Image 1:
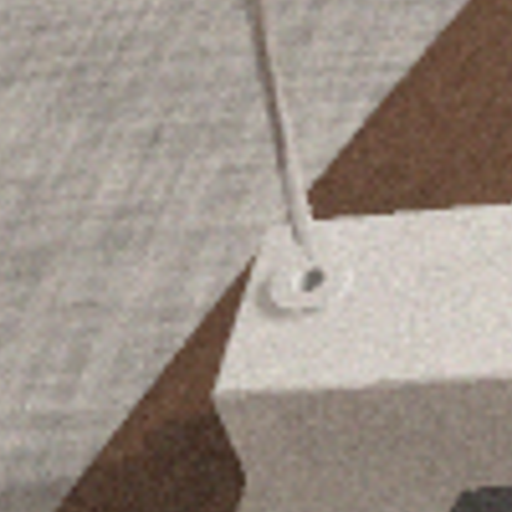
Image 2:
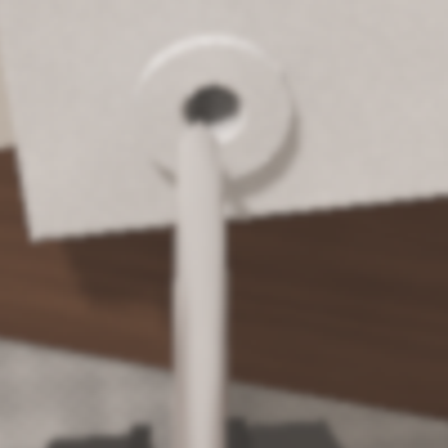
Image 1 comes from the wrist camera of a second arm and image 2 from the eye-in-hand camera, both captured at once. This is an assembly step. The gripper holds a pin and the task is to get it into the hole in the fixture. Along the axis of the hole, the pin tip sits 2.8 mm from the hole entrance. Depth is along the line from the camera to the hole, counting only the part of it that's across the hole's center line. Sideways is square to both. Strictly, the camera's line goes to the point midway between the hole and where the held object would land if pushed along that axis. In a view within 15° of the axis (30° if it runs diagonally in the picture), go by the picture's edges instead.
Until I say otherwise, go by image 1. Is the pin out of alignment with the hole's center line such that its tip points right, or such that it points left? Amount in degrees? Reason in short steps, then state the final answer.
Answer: Tip at [309, 261]
30 mm back along its center line: [276, 107]
If it were straight, that would be at [258, 112]
The difference has a component of 19.2 px right
At about 6.53 px/mm, that's 19.2 / 6.53 = 2.9 mm
Its rear end leans asin(2.9 / 30) = 6° that way, so its tip points left
So: 6 degrees left

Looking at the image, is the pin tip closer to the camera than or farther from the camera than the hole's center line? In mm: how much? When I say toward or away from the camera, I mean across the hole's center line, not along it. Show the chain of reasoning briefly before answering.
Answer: Image 1: tip at [309, 261], hole at [308, 279]
Image 2: tip at [199, 123], hole at [213, 113]
Let g be the gap along the axis, d the offset away from image 1's camera, and s the offset to the right in image 1
s ≈ 1.1 mm
In image 1 it looks 2.7 mm out along the axis: 0.79 g + 0.61 d = 2.7
In image 2 it looks -1.2 mm across the axis (right is positive): -0.91 d - 0.41 s = -1.2
Solving: g = 2.8 mm, d = 0.8 mm
So: 0.8 mm farther
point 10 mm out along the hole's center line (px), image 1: [292, 232]
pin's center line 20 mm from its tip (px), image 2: [200, 226]
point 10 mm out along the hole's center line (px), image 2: [219, 170]
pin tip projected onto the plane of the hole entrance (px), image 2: [198, 108]
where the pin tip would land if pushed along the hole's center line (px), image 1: [314, 274]

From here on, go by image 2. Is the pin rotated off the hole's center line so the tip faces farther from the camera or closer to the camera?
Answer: farther

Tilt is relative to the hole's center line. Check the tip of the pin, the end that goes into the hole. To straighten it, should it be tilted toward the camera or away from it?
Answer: Toward the camera

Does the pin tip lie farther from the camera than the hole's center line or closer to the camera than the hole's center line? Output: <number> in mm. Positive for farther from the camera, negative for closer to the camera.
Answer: -0.7

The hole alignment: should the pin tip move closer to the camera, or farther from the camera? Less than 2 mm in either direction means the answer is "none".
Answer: none
